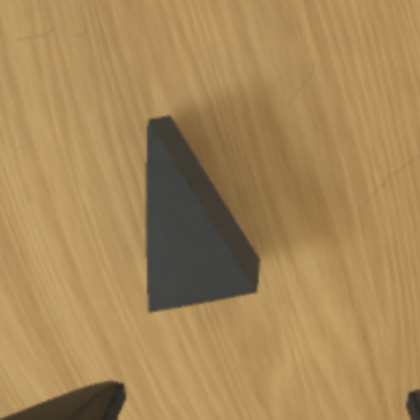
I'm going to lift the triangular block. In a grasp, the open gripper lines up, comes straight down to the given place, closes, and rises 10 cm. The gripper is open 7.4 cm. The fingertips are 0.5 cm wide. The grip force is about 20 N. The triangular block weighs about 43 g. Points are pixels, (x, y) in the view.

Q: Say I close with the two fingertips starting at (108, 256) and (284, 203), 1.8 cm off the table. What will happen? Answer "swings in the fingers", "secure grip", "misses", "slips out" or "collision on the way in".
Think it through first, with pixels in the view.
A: Way in: clear.
The fingers overlap it by 1.6 cm from their tips.
Width at the pads: 3.0 cm
Once gripped, the pads press on it about 20° from head-on.
Weight: about 43 g
Center of mass: (191, 232), 0.1 cm horizontally from the middle of where it's gripped
The pads can hold that.
Answer: secure grip
